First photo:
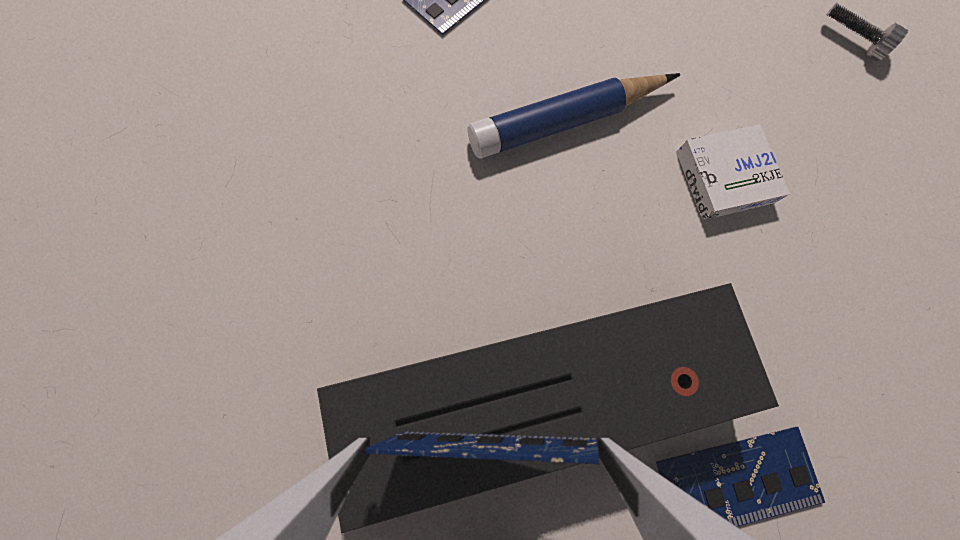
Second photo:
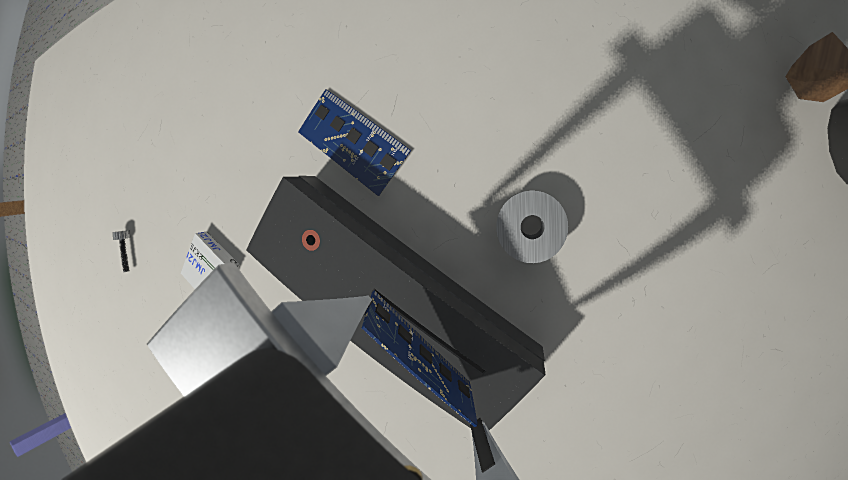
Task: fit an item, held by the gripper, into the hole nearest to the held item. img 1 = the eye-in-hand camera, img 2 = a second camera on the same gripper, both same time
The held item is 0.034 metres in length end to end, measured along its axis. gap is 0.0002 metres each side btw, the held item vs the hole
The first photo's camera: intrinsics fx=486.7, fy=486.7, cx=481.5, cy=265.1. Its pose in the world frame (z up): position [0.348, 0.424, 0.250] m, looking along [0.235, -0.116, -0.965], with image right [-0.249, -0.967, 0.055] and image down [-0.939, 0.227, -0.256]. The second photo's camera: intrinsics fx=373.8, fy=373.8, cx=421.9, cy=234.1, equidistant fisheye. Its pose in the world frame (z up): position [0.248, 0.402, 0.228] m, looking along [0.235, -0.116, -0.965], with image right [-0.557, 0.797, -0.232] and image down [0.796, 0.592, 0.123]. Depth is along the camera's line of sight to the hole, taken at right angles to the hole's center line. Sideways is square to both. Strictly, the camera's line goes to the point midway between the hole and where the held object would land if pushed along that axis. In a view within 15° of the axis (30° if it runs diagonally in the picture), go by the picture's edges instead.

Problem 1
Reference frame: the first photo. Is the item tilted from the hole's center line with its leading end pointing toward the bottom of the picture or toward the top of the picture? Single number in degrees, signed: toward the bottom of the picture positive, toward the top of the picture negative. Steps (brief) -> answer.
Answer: Leading end at [496, 436]
30 mm back along its center line: [478, 453]
If it were straight, that would be at [504, 445]
The difference has a component of 8.6 px toward the bottom of the picture
At about 3.5 px/mm, that's 8.6 / 3.5 = 2.5 mm
Its tail end leans asin(2.5 / 30) = 5° that way, so its leading end points toward the top of the picture
Answer: -5
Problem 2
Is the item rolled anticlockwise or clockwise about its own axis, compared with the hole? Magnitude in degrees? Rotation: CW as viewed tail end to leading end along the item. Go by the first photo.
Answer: clockwise, 15°
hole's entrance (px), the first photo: [494, 434]
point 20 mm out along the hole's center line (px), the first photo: [498, 438]
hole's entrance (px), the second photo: [428, 332]
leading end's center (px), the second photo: [424, 340]
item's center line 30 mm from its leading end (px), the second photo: [424, 377]
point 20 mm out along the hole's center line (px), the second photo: [419, 348]
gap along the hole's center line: 10.7 mm
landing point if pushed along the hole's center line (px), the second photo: [428, 332]
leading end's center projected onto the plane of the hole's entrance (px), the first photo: [494, 434]
